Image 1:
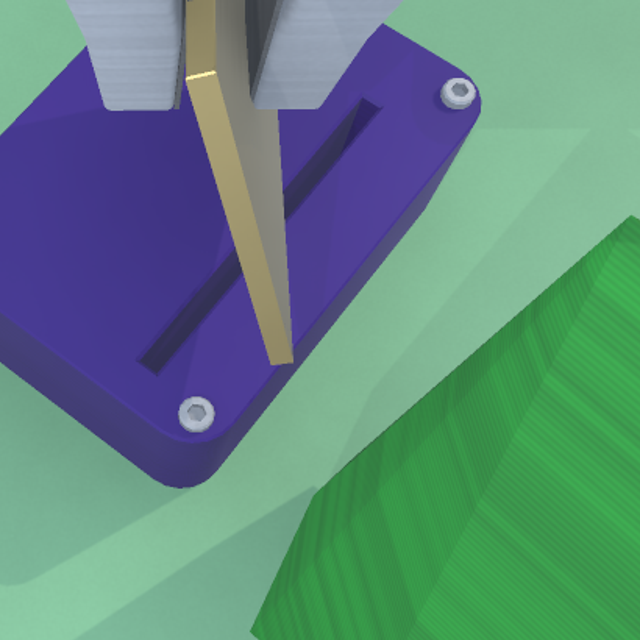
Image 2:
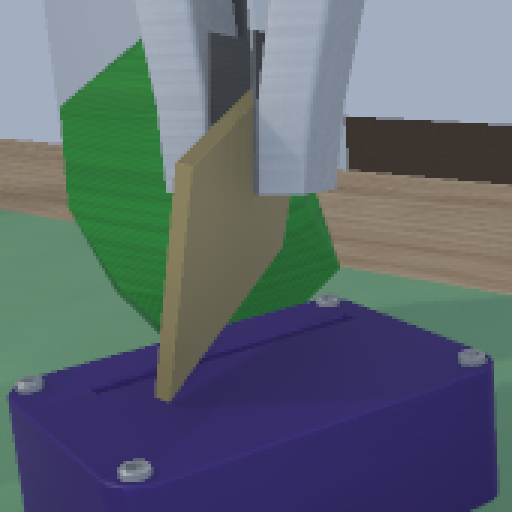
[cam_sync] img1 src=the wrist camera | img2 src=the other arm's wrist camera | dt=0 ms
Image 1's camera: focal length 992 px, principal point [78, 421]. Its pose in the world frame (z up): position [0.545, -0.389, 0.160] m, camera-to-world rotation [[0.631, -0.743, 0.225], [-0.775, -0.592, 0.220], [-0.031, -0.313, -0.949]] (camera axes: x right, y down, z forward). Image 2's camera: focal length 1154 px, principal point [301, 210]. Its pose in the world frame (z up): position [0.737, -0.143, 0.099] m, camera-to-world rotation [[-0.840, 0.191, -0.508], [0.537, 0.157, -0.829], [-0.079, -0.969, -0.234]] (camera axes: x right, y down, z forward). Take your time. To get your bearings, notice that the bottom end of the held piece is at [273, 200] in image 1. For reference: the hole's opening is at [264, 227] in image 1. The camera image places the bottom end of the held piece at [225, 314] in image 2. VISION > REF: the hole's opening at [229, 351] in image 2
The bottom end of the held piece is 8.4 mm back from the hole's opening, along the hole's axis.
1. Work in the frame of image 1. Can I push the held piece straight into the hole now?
No. Swing the held piece's top 20° right and 8° toward the camera, pivoting on its lower end. Twist it 38° clockwise, as seen from its top. Then slide it straight in.
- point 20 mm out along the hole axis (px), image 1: [284, 160]
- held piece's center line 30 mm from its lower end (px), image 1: [237, 51]
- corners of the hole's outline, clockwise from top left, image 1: [363, 95], [380, 105], [157, 372], [139, 359]
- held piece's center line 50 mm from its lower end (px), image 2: [250, 111]
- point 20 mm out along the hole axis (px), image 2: [220, 264]
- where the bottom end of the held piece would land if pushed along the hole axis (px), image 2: [228, 351]
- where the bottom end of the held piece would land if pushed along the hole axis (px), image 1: [265, 227]
